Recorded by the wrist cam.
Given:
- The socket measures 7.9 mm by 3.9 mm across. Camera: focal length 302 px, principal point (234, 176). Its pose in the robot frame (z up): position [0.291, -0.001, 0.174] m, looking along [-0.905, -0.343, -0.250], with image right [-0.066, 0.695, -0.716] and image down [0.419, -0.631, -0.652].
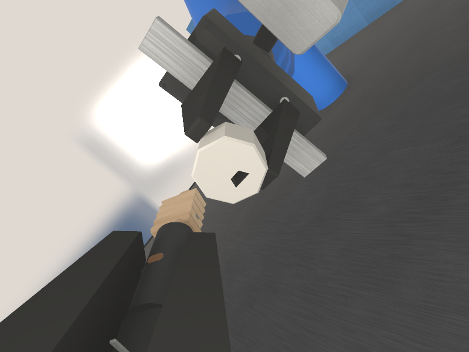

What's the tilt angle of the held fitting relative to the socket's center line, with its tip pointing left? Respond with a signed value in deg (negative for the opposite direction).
-1
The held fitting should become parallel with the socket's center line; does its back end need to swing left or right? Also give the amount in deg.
Right, 1°
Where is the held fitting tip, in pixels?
(186, 192)
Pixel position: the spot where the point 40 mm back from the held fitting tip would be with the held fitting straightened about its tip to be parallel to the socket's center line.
(158, 305)
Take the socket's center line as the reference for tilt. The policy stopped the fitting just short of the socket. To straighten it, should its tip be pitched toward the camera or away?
Its tip should be pitched away from the camera.
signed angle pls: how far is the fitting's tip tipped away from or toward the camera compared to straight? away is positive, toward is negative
-2°
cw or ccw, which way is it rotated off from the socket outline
cw
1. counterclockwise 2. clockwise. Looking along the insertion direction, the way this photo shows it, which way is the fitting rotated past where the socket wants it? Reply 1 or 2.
2
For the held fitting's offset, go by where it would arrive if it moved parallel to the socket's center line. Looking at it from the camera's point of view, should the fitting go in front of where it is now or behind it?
behind
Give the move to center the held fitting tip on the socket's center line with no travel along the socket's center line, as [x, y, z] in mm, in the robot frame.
[-1.5, 6.8, -15.7]
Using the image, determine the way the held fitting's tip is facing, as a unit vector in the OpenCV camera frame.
[0.02, -0.50, 0.86]
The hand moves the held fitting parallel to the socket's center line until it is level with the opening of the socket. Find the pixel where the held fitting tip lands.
(194, 163)
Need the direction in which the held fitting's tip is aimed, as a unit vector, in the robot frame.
[-0.99, 0.04, 0.10]
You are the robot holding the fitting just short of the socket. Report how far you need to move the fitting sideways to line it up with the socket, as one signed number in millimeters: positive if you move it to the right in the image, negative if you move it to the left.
+16.7 mm
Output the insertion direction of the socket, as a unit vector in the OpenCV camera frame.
[0.00, -0.48, 0.88]
